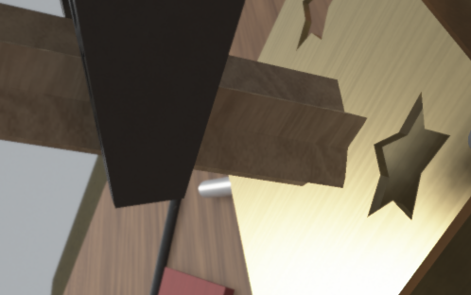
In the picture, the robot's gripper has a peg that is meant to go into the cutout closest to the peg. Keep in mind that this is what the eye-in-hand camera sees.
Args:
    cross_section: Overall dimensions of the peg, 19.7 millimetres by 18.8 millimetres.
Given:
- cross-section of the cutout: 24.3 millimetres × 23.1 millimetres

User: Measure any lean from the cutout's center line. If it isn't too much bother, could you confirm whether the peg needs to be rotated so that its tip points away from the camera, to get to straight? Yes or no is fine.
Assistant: No

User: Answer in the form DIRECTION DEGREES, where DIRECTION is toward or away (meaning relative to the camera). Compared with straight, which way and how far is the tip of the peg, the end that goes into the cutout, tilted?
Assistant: away 11

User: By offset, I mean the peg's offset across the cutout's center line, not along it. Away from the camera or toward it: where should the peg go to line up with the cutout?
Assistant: Toward it

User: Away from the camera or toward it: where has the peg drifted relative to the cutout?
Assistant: Away from it

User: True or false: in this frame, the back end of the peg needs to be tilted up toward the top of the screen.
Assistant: True

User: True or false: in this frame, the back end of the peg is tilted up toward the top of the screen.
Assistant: False
